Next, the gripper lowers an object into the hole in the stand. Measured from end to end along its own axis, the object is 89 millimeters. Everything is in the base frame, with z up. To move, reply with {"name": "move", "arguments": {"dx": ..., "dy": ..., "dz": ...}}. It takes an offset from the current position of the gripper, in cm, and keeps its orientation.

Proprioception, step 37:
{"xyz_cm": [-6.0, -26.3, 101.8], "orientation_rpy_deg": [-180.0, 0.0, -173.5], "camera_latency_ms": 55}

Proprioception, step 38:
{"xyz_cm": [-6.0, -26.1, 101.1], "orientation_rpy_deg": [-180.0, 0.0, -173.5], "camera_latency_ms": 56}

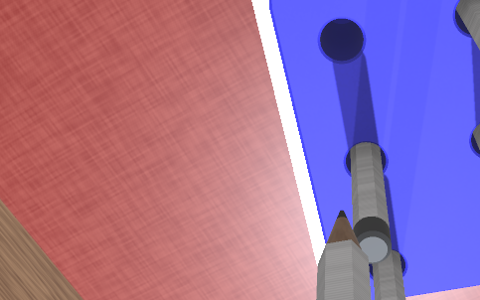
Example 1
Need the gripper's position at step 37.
[-6.0, -26.3, 101.8]

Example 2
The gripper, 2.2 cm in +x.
{"name": "move", "arguments": {"dx": 2.2, "dy": 0.0, "dz": 0.0}}
